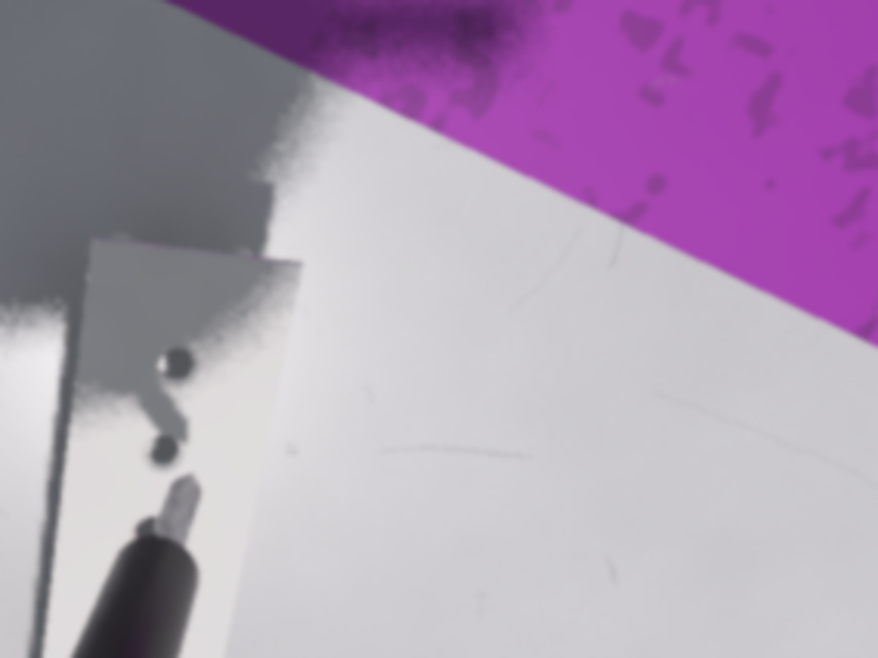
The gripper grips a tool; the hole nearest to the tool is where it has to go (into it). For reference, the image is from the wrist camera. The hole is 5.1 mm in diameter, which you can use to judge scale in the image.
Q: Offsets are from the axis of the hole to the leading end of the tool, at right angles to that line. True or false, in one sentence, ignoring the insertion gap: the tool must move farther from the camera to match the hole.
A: False, it must not move farther from the camera.
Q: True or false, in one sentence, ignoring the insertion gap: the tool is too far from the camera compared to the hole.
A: True, it is too far from the camera.
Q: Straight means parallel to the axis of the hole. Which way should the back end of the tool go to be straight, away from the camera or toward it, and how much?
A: Away from the camera, 6 degrees.
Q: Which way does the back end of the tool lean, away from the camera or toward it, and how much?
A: Toward the camera, 6 degrees.
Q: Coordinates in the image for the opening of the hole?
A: (163, 452)
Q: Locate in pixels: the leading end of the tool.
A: (191, 474)
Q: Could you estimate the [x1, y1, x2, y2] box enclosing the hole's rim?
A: [146, 437, 180, 467]
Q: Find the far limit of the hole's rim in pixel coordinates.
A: (166, 467)
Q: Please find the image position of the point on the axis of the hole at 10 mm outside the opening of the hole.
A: (168, 479)
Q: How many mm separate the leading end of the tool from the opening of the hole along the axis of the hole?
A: 7.1 mm
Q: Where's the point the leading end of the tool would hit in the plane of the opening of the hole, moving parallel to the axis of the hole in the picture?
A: (187, 455)
